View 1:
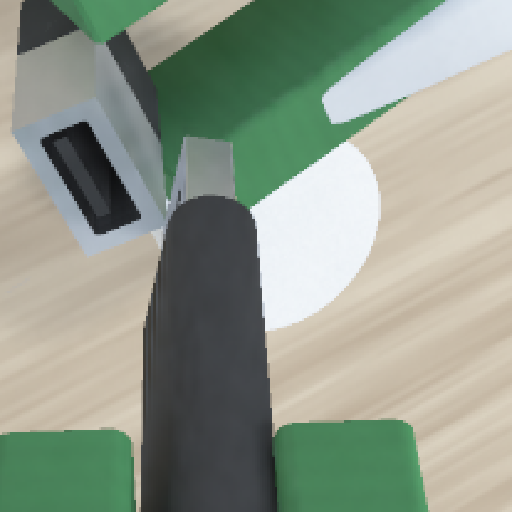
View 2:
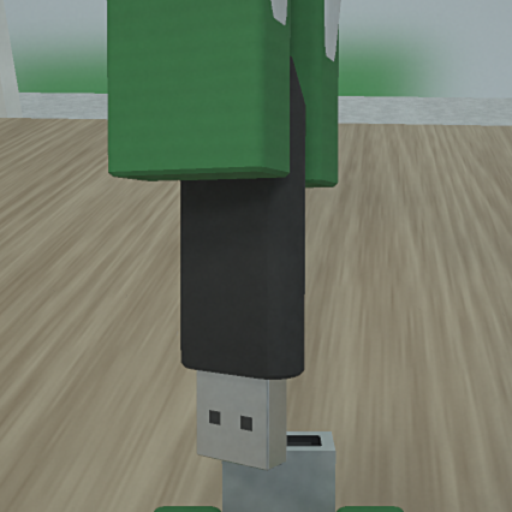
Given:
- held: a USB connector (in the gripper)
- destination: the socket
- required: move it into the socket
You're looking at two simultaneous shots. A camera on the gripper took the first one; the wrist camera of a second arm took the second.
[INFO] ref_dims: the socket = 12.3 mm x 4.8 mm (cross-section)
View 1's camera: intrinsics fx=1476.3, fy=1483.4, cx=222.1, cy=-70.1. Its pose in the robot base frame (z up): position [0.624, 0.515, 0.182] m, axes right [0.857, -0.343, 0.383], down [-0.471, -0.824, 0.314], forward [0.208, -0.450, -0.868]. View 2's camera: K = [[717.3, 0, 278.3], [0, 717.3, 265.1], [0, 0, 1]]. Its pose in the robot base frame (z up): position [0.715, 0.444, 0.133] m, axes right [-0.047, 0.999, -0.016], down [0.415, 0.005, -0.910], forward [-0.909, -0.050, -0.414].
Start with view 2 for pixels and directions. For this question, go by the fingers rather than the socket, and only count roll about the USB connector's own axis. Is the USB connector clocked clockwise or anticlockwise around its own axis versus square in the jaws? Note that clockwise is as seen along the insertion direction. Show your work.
Across its tip, its midline runs from x=206, y=451 to x=277, y=467
Square in the fingers, that would run from x=201, y=453 to x=282, y=464
So it's rolled about 12° clockwise
So: Clockwise
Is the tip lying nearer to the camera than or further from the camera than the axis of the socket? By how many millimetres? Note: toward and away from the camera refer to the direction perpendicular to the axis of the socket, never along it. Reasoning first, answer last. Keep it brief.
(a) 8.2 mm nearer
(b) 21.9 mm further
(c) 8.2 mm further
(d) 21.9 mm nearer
View 2: tip at x=240, y=458, socket at x=278, y=440
View 1: tip at x=196, y=189, socket at x=91, y=179
Let g be the gap along the axis, d the offset away from view 2's camera, and s the offset to the right in view 2
s ≈ -5.3 mm
In view 2 it looks -2.4 mm out along the axis: 0.94 g + 0.33 d + 0.01 s = -2.4
In view 1 it looks 9.7 mm across the axis (right is positive): -0.9 d - 0.44 s = 9.7
Solving: g = 0.4 mm, d = -8.2 mm
So: a
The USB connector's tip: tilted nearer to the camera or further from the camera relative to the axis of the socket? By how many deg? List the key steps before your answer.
If it were straight, the USB connector would be seen about 69° from end-on
It's seen about 73° from end-on
Its rear end leans 73 - 69 = 4° further from the camera, so its tip points nearer to the camera
So: Nearer, 4 deg
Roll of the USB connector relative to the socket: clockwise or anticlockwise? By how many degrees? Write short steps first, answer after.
Across its tip, its midline runs from x=206, y=451 to x=277, y=467
Matched to the socket, that would run from x=195, y=458 to x=285, y=459
So it's rolled about 34° clockwise
So: Clockwise, 34 deg
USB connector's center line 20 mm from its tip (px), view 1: x=200, y=344
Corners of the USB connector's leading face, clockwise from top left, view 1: x=184, y=133, x=232, y=140, x=207, y=242, x=161, y=236
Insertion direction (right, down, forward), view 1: [-0.08, -0.45, 0.89]
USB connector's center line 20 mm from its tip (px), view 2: x=240, y=310
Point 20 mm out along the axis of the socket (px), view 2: x=278, y=304
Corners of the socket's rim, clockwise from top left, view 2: x=237, y=435, x=320, y=435, x=322, y=446, x=235, y=446
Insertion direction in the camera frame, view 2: [0.00, 1.00, 0.10]
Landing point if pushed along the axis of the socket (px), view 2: x=240, y=461
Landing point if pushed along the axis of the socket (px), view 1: x=195, y=186
